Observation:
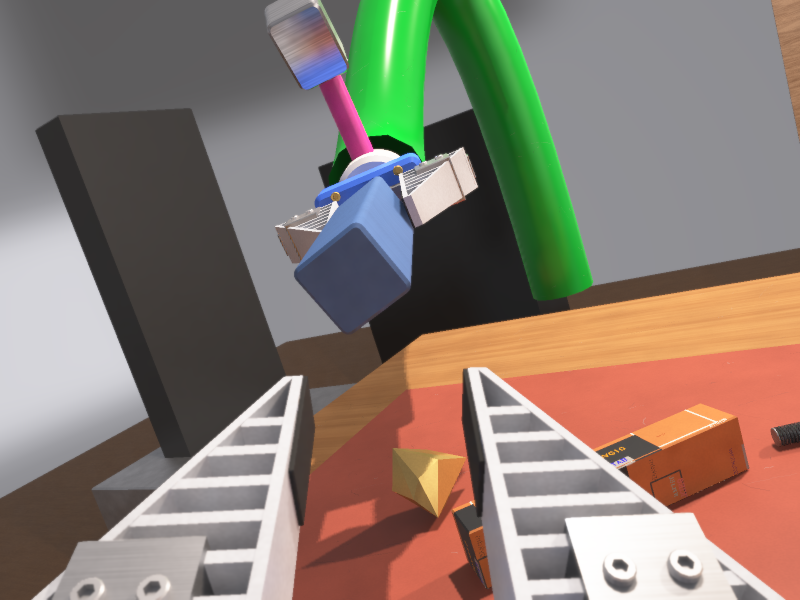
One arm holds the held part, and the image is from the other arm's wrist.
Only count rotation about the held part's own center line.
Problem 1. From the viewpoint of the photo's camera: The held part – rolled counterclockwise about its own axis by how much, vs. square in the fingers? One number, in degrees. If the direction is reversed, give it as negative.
+16

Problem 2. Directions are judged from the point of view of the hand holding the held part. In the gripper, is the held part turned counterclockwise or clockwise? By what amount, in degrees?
clockwise, 16°
